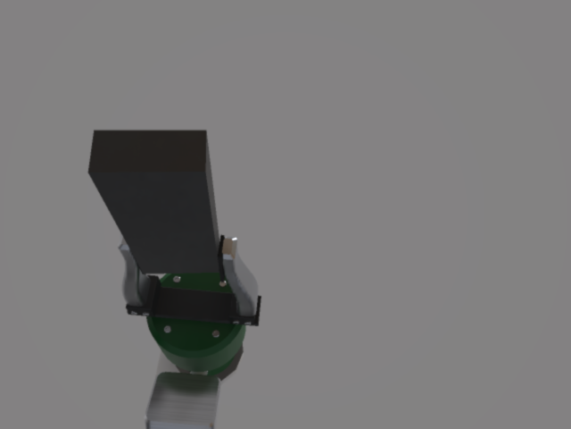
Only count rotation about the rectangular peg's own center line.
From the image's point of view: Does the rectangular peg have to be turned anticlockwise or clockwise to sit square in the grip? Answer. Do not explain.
clockwise

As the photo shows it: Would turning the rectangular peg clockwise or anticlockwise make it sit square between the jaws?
clockwise
